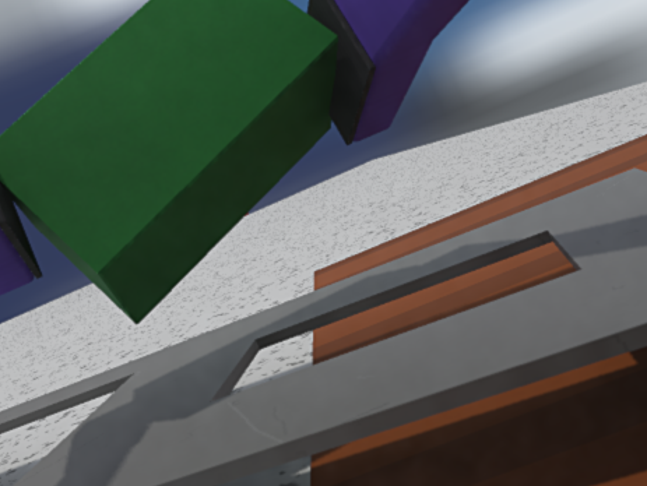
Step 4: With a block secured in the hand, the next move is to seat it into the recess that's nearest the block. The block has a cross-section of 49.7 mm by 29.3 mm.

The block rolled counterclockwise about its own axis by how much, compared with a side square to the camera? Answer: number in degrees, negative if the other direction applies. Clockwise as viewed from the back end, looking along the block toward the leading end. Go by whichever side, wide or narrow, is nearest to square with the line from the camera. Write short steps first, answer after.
Across its leading end, its midline runs from [122, 301] to [334, 88]
Square to the camera, that would run from [133, 308] to [332, 72]
So it's rolled about 14° counterclockwise
So: 14
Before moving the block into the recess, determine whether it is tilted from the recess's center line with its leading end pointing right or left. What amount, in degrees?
26° right
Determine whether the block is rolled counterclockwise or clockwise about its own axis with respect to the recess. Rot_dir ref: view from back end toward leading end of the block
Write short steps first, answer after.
Across its leading end, its midline runs from [122, 301] to [334, 88]
Matched to the recess, that would run from [144, 308] to [327, 64]
So it's rolled about 25° counterclockwise
So: counterclockwise
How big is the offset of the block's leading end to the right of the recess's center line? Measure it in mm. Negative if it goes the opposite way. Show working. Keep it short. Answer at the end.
Leading end at [232, 190], recess at [389, 310]
Gap along the axis ≈ 26.0 mm
Pushed straight in, it lands at [297, 340]
Its miss has a component of 96.2 px left
Scale that way ≈ 6.47 px/mm
Offset = 96.2 / 6.47 = 14.9 mm
So: -14.9
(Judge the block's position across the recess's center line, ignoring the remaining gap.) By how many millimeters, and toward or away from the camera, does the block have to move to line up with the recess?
5.7 mm toward the camera.
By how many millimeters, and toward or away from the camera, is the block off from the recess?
5.7 mm away from the camera.
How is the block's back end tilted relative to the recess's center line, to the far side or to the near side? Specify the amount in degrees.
19° to the far side
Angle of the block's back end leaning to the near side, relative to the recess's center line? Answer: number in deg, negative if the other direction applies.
-19
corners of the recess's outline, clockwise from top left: [255, 339], [547, 230], [582, 269], [209, 402]
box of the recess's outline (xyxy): [209, 230, 582, 402]
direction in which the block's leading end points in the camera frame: [0.72, 0.62, -0.32]
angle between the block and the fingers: 93°
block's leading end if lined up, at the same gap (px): [321, 152]
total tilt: 32°
